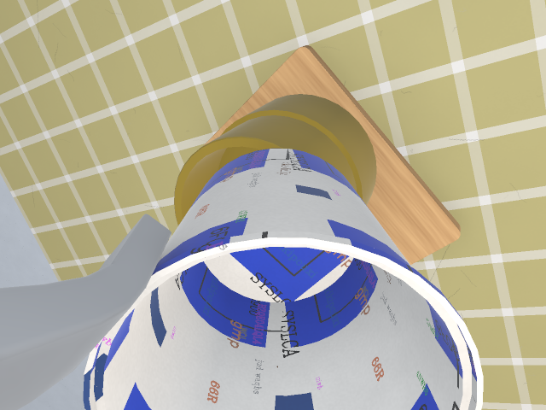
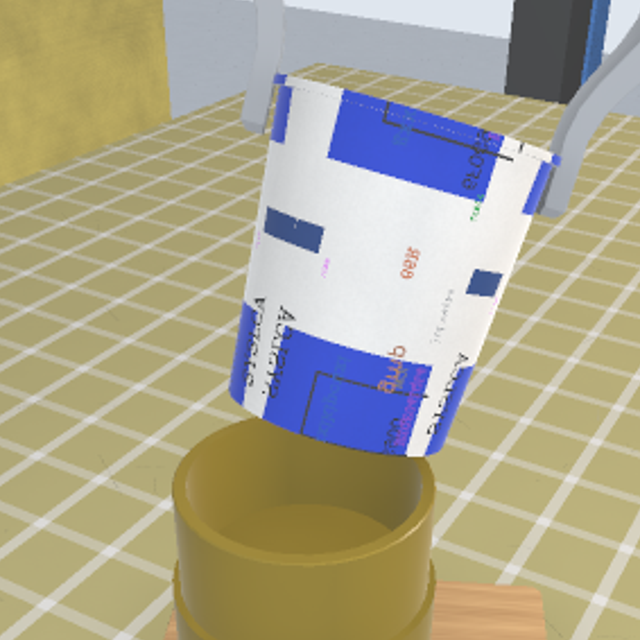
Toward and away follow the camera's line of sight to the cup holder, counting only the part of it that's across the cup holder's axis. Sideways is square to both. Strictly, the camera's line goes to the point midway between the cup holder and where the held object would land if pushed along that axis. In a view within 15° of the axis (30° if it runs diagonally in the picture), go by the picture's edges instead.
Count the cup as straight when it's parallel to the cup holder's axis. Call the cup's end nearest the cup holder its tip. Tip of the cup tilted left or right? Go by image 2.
Left
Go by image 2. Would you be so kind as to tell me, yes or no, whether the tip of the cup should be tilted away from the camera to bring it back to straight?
Yes
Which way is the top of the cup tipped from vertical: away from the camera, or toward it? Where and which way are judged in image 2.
away
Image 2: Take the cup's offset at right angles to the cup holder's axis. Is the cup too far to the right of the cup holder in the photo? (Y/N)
Y
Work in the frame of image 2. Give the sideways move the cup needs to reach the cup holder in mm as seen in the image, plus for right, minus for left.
-8 mm
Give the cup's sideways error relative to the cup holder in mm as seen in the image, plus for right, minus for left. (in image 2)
+8 mm
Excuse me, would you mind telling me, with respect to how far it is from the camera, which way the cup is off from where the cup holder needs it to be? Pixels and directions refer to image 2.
Too far from the camera
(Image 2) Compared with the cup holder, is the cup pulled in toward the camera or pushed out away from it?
Pushed out
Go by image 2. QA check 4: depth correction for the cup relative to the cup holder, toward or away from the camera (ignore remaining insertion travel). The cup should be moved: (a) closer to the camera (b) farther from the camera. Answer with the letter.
a
